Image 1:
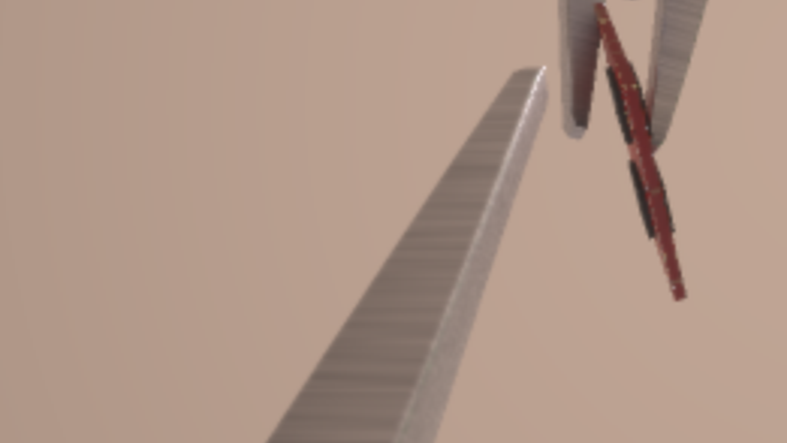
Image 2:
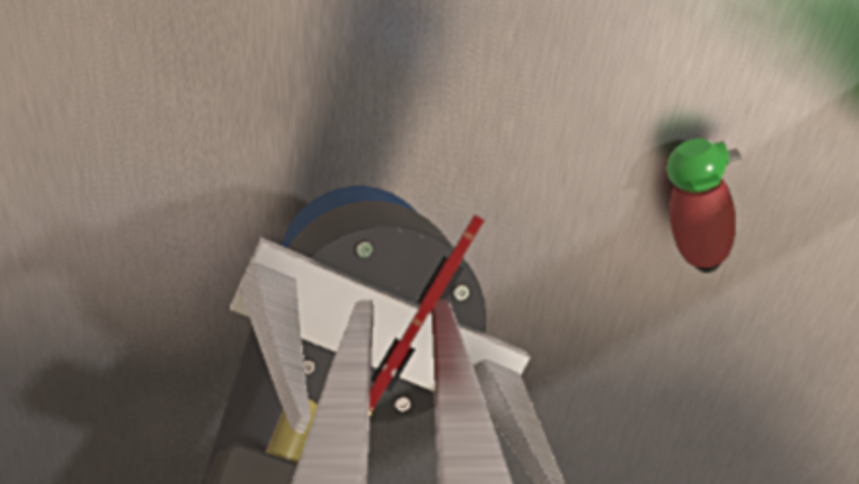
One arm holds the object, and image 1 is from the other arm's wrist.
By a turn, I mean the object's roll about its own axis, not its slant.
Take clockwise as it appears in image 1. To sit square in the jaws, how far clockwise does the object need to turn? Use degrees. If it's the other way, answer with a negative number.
30.7
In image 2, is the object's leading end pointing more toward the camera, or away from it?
away
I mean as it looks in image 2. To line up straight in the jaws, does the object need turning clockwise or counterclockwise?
counterclockwise
